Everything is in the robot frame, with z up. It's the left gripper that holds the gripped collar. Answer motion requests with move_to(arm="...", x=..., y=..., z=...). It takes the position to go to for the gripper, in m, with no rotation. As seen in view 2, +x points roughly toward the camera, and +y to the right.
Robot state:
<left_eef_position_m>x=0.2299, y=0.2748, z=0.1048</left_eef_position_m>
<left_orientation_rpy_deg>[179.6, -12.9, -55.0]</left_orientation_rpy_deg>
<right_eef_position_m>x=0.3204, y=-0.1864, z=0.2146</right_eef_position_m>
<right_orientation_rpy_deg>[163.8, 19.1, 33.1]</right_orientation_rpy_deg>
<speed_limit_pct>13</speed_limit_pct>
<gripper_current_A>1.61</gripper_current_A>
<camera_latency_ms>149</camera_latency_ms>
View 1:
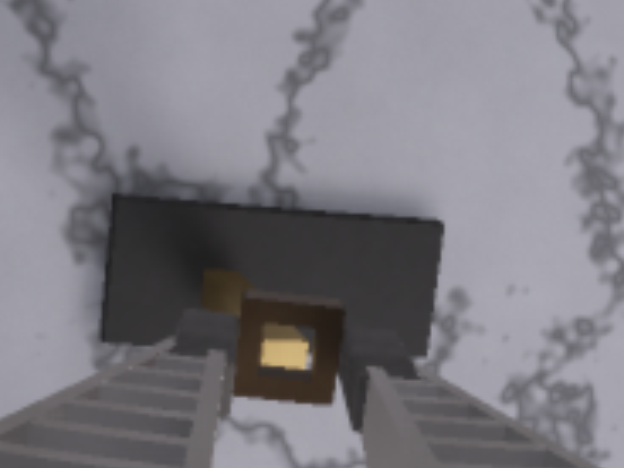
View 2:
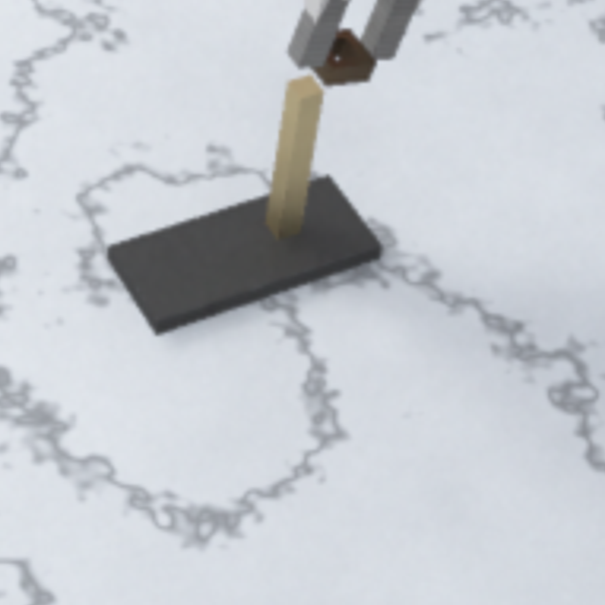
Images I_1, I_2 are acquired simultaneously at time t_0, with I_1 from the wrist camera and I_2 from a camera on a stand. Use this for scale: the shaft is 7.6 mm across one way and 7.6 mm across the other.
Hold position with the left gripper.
move_to(arm="left", x=0.2299, y=0.2748, z=0.1048)
